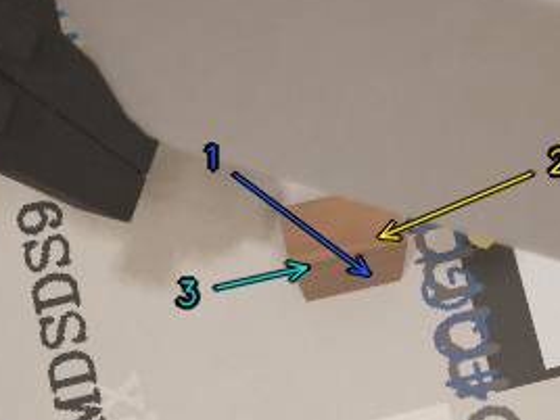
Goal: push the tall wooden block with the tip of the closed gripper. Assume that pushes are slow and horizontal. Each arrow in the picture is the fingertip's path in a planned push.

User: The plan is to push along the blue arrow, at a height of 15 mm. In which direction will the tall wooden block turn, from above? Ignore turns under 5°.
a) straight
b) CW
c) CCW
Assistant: c
